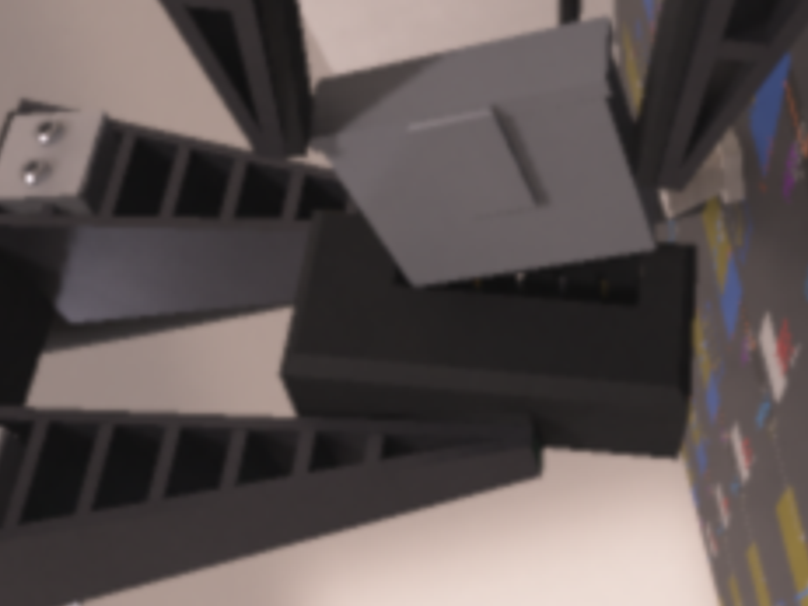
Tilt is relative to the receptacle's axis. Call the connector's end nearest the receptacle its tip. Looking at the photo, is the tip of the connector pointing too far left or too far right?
It's pointing too far right.

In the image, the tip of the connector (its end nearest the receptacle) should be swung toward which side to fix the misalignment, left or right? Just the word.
left

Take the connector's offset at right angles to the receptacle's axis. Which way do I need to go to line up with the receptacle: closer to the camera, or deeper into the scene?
Deeper into the scene.

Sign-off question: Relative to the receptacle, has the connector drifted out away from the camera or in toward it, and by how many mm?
In toward the camera, 2.1 mm

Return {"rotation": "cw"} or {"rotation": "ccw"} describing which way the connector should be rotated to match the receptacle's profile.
{"rotation": "cw"}

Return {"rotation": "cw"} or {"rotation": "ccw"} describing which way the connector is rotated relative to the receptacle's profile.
{"rotation": "ccw"}

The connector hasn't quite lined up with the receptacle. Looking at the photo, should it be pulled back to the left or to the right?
It should be pulled back to the left.

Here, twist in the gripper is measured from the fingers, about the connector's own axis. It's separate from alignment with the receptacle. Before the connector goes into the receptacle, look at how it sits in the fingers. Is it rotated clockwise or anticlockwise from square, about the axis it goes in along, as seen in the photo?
It's rotated clockwise from square.

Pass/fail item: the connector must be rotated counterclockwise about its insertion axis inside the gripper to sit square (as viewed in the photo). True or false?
True

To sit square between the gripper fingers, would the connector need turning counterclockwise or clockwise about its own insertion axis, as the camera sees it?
Counterclockwise
